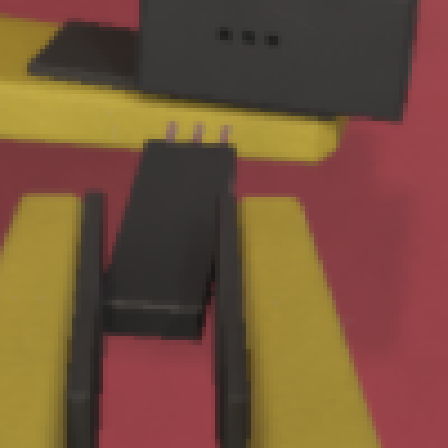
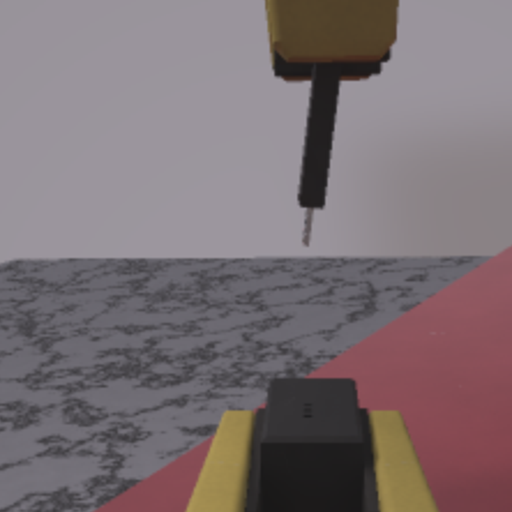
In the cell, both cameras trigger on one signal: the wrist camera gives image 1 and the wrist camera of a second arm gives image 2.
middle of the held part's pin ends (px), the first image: (199, 127)
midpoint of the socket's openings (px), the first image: (248, 38)
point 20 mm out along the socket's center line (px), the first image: (220, 108)
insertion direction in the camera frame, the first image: [0.17, -0.41, 0.89]
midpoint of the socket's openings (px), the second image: (308, 410)
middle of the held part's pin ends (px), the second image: (305, 243)
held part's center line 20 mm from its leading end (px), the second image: (322, 101)
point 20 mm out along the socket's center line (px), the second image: (308, 282)
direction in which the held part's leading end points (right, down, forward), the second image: [-0.12, 0.95, 0.28]
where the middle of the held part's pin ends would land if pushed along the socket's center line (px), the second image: (305, 412)
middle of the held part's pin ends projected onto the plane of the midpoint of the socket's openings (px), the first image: (238, 34)
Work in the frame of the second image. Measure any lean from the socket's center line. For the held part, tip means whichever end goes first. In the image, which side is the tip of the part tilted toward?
Left
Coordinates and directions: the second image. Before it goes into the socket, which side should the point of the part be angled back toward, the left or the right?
It should be angled back toward the right.
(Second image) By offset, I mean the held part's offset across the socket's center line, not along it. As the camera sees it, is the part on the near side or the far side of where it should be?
the near side
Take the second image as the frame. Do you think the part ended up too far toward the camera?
Yes
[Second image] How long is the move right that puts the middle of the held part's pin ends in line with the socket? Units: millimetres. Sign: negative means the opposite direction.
0.3
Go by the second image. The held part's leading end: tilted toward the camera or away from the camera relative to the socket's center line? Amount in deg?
toward, 2°
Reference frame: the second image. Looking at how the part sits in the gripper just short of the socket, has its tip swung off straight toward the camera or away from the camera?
Its tip has swung 2° toward the camera.
